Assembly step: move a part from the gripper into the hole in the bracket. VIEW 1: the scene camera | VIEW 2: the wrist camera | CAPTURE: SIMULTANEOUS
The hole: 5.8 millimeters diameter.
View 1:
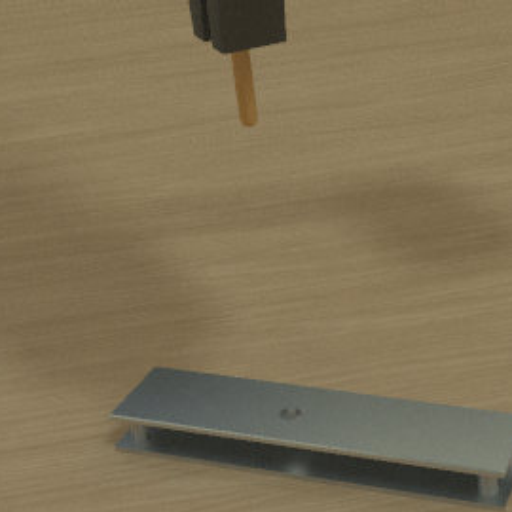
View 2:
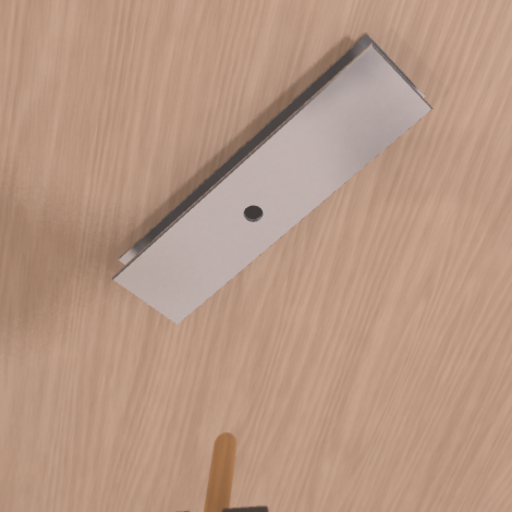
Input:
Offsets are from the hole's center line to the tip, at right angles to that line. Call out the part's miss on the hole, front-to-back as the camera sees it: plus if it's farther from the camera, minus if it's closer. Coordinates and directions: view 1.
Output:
+2.8 mm
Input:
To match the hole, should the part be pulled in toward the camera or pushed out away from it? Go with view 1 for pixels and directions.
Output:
Pulled in
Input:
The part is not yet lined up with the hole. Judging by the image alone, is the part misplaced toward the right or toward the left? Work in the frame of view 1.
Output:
Toward the left
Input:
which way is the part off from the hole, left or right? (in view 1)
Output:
left
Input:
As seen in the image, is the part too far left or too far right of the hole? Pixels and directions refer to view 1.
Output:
Too far left
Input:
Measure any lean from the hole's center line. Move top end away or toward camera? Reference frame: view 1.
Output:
toward
